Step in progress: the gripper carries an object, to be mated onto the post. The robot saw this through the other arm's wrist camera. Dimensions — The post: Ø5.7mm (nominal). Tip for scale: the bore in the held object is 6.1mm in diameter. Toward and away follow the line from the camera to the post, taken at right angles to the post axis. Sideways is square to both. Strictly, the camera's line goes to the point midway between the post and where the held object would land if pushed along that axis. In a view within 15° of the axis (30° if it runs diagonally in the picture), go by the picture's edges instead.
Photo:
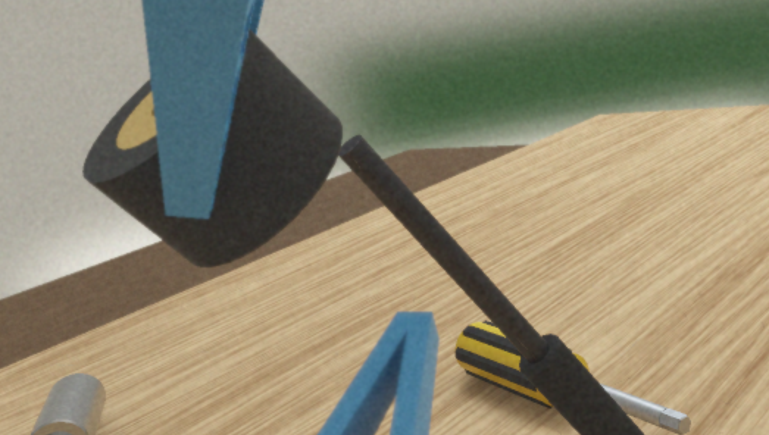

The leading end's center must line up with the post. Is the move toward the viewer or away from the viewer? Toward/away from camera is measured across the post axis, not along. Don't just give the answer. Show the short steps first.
Leading end at x=267, y=189, post at x=349, y=145
Gap along the axis ≈ 13.5 mm
Pushed straight on, it lands at x=324, y=246
Its miss has a component of 58.5 px toward the viewer
Scale that way ≈ 1.99 px/mm
Offset = 58.5 / 1.99 = 29.4 mm
Answer: Away
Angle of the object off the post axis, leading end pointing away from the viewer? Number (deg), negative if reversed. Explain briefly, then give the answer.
Leading end at x=267, y=189
10 mm back along its center line: x=220, y=147
If it were straight, that would be at x=222, y=143
The difference has a component of 1.7 px toward the viewer
At about 1.69 px/mm, that's 1.7 / 1.69 = 1.0 mm
Its back end leans asin(1.0 / 10) = 6° that way, so its leading end points away from the viewer
Answer: 6
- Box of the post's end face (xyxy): [337, 134, 361, 155]
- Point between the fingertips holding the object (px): x=206, y=159
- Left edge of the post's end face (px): x=337, y=155
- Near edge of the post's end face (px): x=353, y=148
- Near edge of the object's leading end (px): x=293, y=222
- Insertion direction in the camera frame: [0.53, 0.73, 0.43]
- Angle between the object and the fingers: 47°
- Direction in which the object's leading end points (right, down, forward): [0.51, 0.68, 0.53]
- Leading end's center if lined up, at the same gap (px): x=302, y=93
